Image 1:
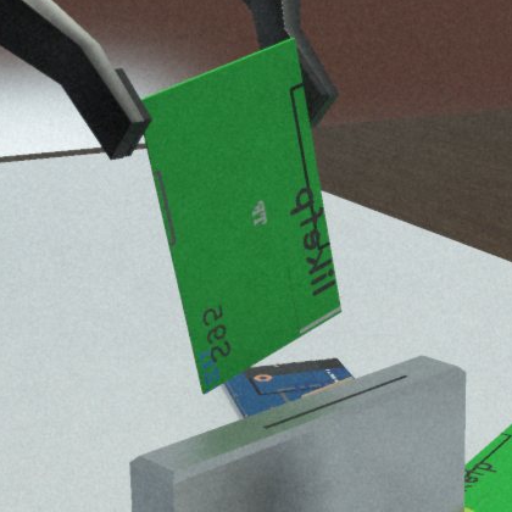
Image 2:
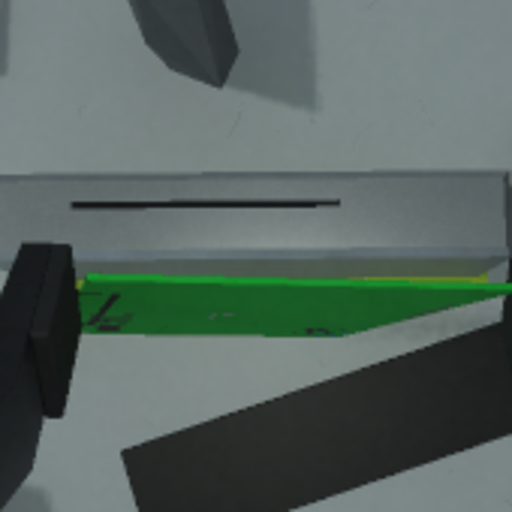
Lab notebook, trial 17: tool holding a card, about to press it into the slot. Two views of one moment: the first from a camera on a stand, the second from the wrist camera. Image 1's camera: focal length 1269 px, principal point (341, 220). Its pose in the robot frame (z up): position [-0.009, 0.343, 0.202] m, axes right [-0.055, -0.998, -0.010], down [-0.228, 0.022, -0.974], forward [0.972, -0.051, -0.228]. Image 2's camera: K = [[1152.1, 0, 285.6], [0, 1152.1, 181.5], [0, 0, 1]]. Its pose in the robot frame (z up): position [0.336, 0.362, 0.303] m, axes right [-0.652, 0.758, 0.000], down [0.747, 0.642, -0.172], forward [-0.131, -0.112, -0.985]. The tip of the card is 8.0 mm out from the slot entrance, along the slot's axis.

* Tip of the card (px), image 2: (203, 333)

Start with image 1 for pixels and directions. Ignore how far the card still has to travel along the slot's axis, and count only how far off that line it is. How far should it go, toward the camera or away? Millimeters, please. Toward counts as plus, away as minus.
+19.2 mm
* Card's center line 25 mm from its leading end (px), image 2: (225, 322)
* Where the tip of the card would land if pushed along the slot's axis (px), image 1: (275, 377)
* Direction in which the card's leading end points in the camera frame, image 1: [0.15, 0.91, 0.40]
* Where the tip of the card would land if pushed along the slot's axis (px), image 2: (205, 335)
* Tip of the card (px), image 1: (275, 351)
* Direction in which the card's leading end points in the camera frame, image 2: [-0.22, 0.20, 0.95]
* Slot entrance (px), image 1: (339, 400)
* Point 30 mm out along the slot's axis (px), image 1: (338, 296)
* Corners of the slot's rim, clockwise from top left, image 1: (265, 426), (402, 375), (406, 377), (269, 427)
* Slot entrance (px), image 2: (205, 204)
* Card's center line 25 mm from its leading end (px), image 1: (260, 274)

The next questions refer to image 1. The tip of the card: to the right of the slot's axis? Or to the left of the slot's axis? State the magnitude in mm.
17.9 mm left

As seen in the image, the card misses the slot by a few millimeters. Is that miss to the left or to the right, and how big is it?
To the left, 17.9 mm

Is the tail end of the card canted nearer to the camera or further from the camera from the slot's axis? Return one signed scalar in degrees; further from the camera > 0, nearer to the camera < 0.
-10
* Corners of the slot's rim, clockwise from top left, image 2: (74, 201), (336, 199), (336, 206), (74, 209)
